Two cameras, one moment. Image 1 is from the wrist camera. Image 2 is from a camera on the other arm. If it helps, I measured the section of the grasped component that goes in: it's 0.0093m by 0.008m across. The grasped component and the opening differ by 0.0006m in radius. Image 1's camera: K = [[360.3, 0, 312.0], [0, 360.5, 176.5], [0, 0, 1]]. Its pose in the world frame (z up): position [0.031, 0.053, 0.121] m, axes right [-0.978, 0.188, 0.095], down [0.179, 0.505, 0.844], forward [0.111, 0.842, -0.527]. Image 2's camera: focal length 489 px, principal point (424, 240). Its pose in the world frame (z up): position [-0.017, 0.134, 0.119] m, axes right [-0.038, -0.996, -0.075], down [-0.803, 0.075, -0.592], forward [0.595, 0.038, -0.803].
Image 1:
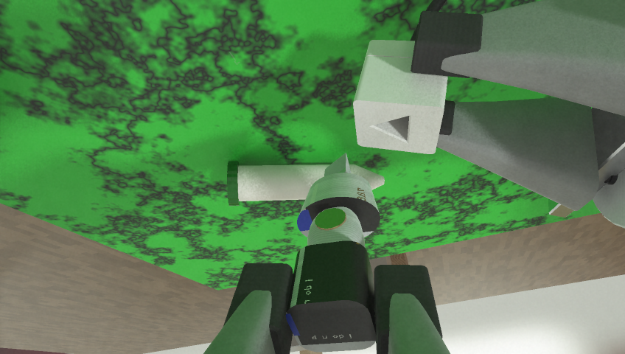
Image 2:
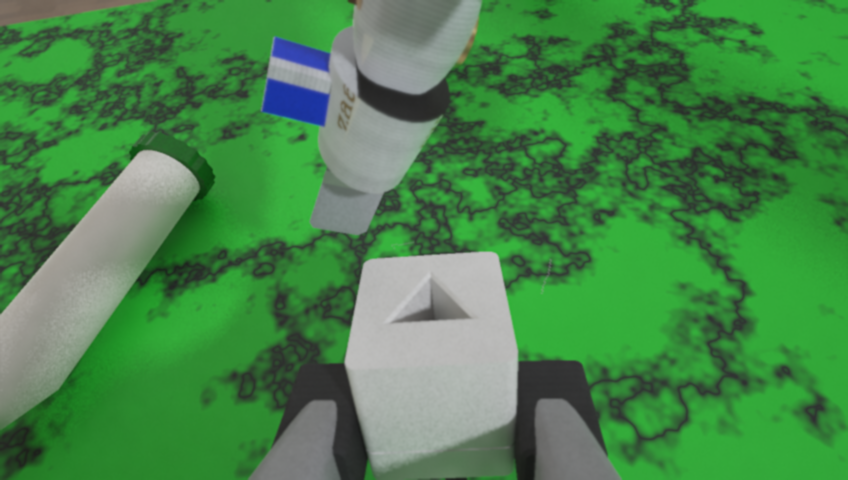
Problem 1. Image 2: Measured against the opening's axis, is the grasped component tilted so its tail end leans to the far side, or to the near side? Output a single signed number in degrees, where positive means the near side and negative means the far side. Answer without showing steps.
18
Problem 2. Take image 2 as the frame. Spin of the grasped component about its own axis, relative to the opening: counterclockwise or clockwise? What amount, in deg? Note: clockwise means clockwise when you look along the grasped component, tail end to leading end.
10° counterclockwise
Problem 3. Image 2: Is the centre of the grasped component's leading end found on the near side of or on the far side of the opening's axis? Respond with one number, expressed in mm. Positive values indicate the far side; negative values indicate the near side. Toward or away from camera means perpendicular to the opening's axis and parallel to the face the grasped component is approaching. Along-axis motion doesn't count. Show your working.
Image 2: leading end at (335, 221), opening at (430, 302)
Image 1: leading end at (341, 163), opening at (396, 128)
Let g be the gap along the axis, d the offset away from image 2's camera, and s the offset to the right in image 2
s ≈ -12.2 mm
In image 2 it looks 14.8 mm out along the axis: 0.76 g + 0.64 d + 0.07 s = 14.8
In image 1 it looks -15.1 mm across the axis (right is positive): -0.97 d - 0.26 s = -15.1
Solving: g = 4.7 mm, d = 18.8 mm
So: 18.8
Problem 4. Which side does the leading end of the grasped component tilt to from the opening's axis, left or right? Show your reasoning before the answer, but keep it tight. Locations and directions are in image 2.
Leading end at (335, 221)
30 mm back along its center line: (395, 61)
If it were straight, that would be at (294, 27)
The difference has a component of 94.4 px right
At about 7.83 px/mm, that's 94.4 / 7.83 = 12.1 mm
Its tail end leans asin(12.1 / 30) = 24° that way, so its leading end points left
So: left
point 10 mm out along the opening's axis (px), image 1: (390, 158)
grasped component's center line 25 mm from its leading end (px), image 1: (338, 212)
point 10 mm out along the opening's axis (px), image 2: (424, 243)
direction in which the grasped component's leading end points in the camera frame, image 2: [-0.37, 0.64, 0.67]
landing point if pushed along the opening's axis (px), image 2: (340, 244)
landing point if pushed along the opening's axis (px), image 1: (344, 152)
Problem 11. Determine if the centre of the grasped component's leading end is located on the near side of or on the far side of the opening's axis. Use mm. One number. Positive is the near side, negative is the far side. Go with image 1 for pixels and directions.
-17.9
